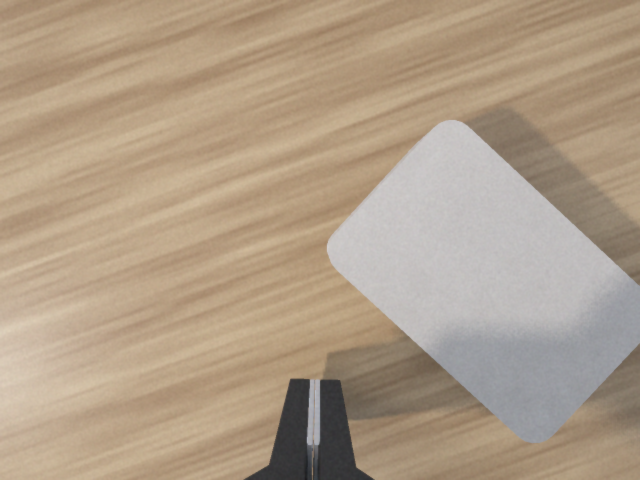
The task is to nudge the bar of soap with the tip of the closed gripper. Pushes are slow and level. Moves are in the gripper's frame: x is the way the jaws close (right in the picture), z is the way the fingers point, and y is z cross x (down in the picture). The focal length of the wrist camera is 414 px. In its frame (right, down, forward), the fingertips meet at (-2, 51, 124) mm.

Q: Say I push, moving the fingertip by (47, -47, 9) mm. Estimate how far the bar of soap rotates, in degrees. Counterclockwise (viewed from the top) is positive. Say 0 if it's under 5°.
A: -29

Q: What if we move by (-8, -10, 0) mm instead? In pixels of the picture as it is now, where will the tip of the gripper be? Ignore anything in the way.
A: (288, 380)

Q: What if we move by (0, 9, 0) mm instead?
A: (313, 435)
